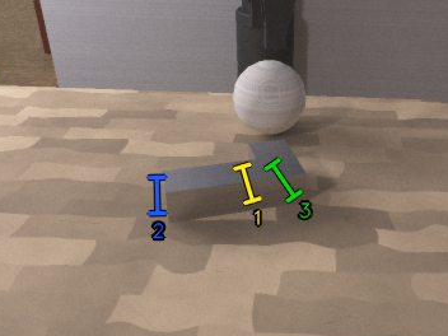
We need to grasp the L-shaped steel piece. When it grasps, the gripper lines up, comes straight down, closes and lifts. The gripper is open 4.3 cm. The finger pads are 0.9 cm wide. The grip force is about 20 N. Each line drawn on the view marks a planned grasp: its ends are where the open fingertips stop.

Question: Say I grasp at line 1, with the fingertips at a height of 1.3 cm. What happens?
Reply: It's held firmly, and lifts cleanly.
